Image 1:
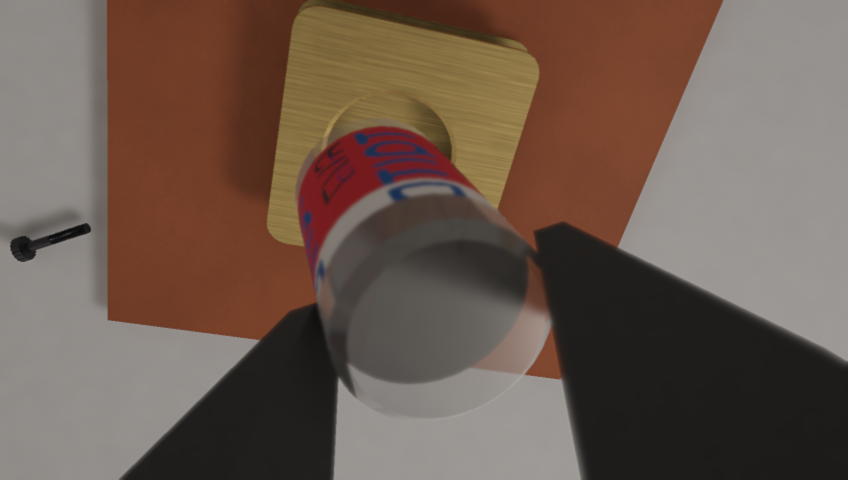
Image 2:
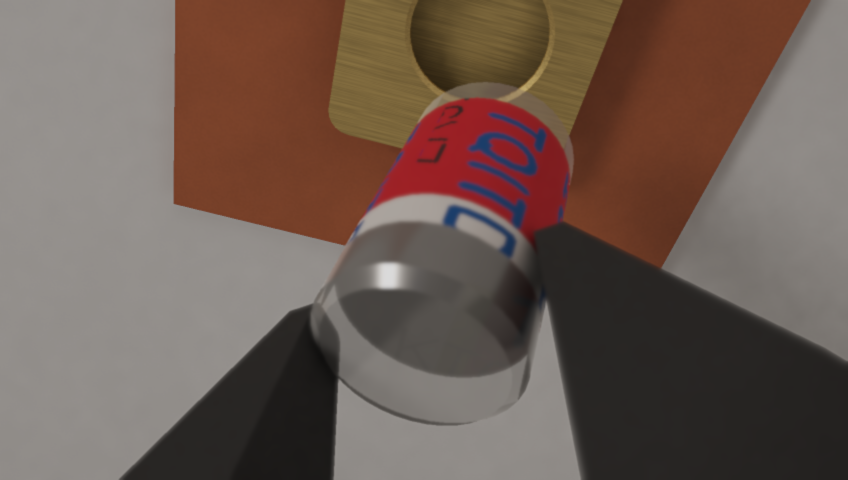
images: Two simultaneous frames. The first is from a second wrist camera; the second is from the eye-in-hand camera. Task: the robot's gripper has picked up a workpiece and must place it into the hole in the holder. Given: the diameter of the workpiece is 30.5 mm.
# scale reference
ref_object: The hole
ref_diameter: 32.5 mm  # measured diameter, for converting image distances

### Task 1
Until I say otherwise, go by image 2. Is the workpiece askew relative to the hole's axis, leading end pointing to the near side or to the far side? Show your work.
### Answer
If it were straight, the workpiece would be seen about 27° from end-on
It's seen about 33° from end-on
Its tail end leans 33 - 27 = 6° to the far side, so its leading end points to the near side
Answer: near side
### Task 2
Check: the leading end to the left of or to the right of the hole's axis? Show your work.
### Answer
Leading end at (493, 151), hole at (479, 37)
Gap along the axis ≈ 39.3 mm
Pushed straight in, it lands at (495, 76)
Its miss has a component of 18.3 px right
Scale that way ≈ 4.26 px/mm
Offset = 18.3 / 4.26 = 4.3 mm
Answer: right
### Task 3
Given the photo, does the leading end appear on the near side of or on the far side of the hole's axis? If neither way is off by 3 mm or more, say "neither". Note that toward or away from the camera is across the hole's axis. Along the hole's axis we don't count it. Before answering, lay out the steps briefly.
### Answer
Image 2: leading end at (493, 151), hole at (479, 37)
Image 1: leading end at (372, 191), hole at (389, 156)
Let g be the gap along the axis, d the offset away from image 2's camera, and s the offset to the right in image 2
s ≈ 4.3 mm
In image 2 it looks 20.6 mm out along the axis: 0.3 g + 0.95 d - 0.04 s = 20.6
In image 1 it looks 6.6 mm out along the axis: 0.39 g - 0.92 d - 0.04 s = 6.6
Solving: g = 39.5 mm, d = 9.4 mm
Answer: far side
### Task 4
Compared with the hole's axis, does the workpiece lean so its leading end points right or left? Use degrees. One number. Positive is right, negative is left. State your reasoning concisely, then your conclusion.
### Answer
Leading end at (493, 151)
50 mm back along its center line: (419, 343)
If it were straight, that would be at (489, 328)
The difference has a component of 69.2 px left
At about 7.56 px/mm, that's 69.2 / 7.56 = 9.2 mm
Its tail end leans asin(9.2 / 50) = 11° that way, so its leading end points right
Answer: 11
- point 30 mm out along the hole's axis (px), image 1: (393, 210)
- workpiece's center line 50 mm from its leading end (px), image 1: (442, 320)
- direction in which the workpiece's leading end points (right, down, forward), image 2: [0.28, -0.62, 0.74]
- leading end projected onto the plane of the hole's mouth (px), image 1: (371, 122)
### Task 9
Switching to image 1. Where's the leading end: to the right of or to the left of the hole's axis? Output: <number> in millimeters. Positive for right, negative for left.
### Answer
-4.2
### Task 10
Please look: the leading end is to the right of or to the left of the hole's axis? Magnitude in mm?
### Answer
left, 4.2 mm
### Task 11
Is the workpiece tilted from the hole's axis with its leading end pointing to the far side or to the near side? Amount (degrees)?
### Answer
far side, 5°
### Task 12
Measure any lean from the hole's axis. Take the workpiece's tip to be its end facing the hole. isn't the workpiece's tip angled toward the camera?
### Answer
no
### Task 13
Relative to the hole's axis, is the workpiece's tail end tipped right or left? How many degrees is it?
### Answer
right, 11°
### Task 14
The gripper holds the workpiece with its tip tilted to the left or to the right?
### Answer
The tip is tilted to the left.
